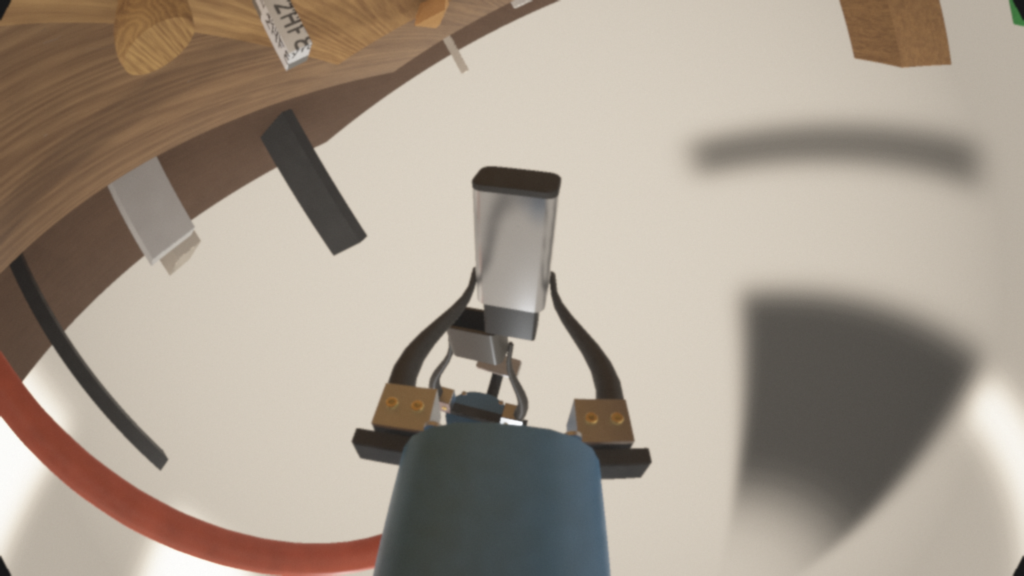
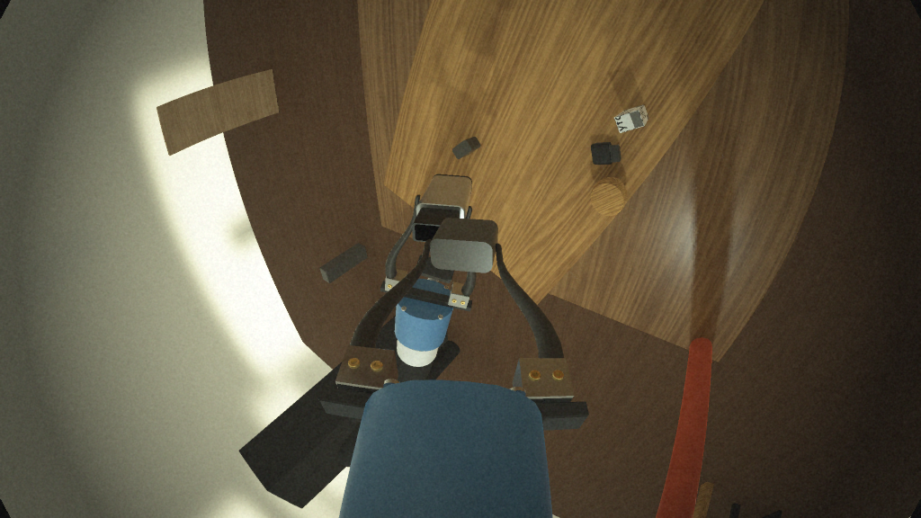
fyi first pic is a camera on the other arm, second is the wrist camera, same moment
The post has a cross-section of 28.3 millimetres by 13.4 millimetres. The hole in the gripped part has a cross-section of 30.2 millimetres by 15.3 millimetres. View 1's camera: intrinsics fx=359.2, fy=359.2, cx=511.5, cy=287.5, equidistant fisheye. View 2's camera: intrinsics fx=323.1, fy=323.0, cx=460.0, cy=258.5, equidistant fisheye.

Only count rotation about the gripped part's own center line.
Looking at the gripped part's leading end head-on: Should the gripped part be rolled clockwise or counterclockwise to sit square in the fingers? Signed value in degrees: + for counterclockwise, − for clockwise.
5
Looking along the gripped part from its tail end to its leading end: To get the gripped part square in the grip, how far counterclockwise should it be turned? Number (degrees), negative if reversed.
-5
